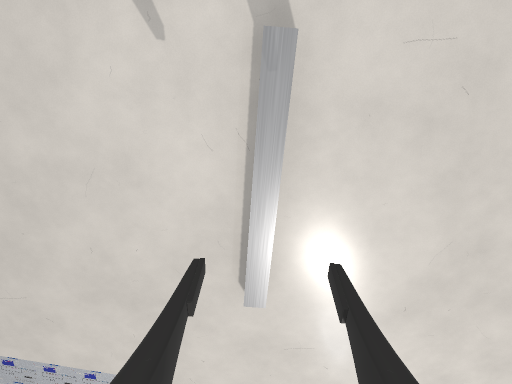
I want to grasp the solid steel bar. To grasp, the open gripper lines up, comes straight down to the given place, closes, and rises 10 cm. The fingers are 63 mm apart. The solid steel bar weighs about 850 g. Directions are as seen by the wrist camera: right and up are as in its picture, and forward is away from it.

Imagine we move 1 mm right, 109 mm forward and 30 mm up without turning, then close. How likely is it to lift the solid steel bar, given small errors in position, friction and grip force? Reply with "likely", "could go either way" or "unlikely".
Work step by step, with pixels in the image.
Open fingertips: (227, 200) and (298, 203)
Their height above the table: 7 mm
Way in: clear.
The fingers overlap it by 12 mm from their tips.
Width at the pads: 22 mm
Once gripped, the pads press on it head-on.
Weight: about 850 g
Center of mass: (264, 193), 10 mm horizontally from the middle of where it's gripped
The pads can hold that.
Answer: likely

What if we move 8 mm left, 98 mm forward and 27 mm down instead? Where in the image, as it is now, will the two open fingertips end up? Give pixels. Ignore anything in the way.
(215, 267) and (290, 270)

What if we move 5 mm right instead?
(214, 264) and (337, 269)

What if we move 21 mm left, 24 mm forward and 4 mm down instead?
(177, 261) and (283, 265)

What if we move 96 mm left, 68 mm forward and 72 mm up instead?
(92, 146) and (176, 148)

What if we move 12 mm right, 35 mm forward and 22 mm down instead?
(234, 285) and (334, 289)

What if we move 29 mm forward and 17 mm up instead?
(213, 224) and (316, 228)

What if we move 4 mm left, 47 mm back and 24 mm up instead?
(169, 228) and (348, 235)

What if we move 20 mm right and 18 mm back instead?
(242, 274) and (383, 280)
